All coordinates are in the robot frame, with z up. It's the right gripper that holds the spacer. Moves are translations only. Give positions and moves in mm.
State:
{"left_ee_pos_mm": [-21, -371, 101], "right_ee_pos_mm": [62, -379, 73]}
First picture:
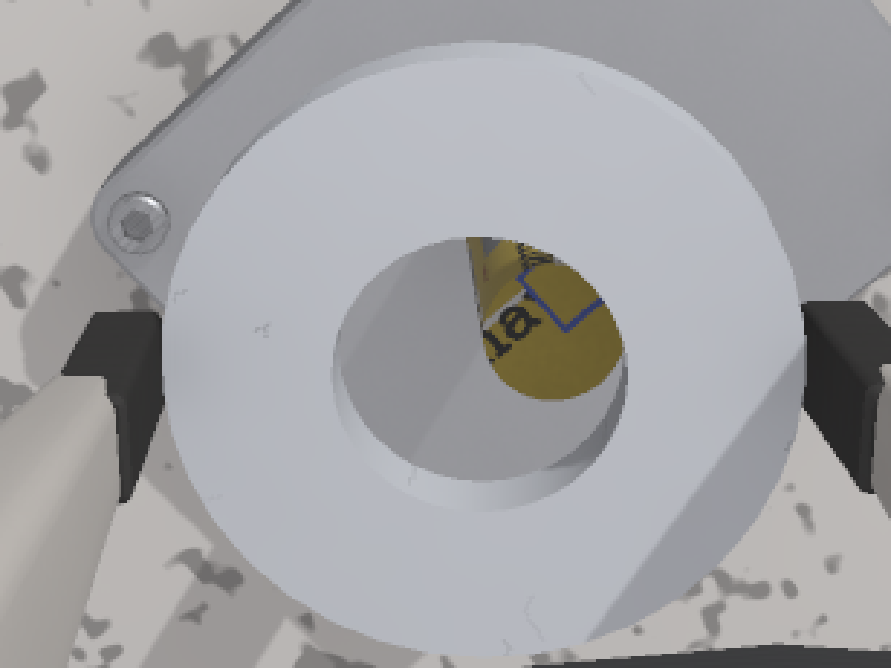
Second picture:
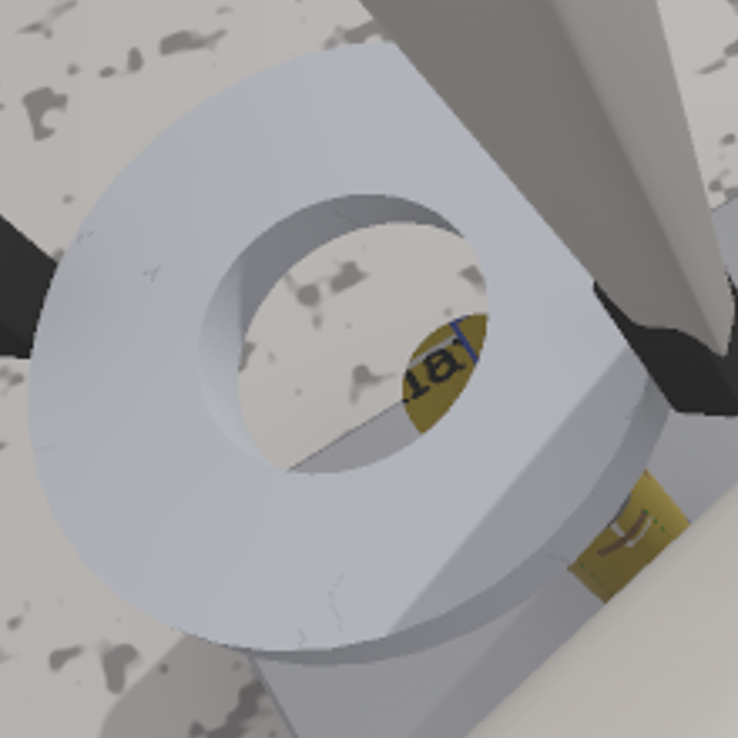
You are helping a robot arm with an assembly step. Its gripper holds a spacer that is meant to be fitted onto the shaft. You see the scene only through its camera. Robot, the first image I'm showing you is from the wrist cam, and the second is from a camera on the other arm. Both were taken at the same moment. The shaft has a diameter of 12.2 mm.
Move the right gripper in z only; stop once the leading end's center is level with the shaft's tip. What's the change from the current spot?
[0, 0, -4]
